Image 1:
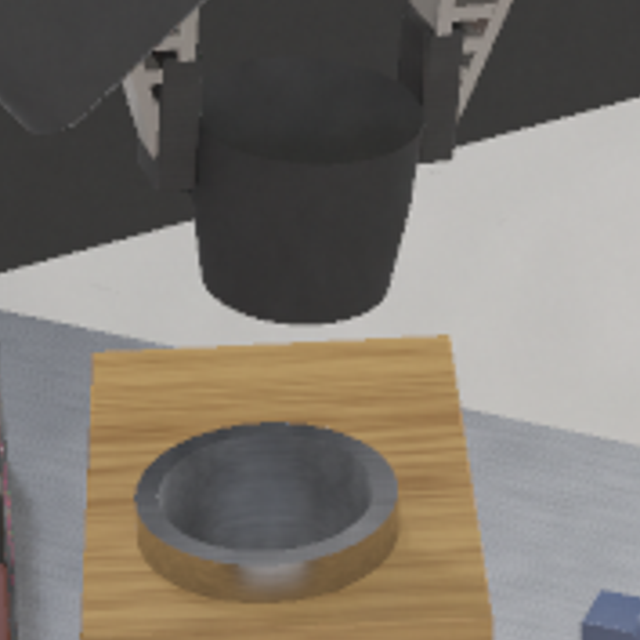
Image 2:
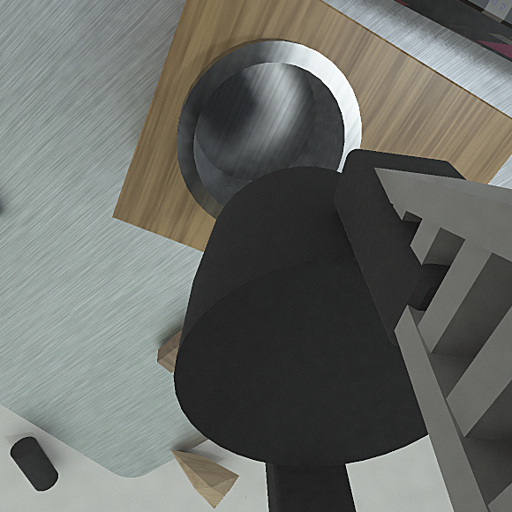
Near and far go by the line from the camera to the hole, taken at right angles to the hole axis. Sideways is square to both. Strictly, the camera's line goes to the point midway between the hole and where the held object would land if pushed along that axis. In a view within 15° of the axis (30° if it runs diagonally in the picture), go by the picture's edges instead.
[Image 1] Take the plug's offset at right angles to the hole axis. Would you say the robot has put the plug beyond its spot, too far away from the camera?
Yes
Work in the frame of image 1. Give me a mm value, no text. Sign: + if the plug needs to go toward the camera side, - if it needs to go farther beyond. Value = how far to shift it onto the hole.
2.5
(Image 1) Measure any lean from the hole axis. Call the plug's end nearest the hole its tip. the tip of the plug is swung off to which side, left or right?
left
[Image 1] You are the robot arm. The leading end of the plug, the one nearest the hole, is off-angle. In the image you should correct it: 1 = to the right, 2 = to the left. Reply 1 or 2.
1
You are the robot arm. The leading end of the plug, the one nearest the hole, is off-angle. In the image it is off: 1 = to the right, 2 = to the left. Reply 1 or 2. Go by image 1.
2
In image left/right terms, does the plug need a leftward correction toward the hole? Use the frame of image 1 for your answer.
Yes
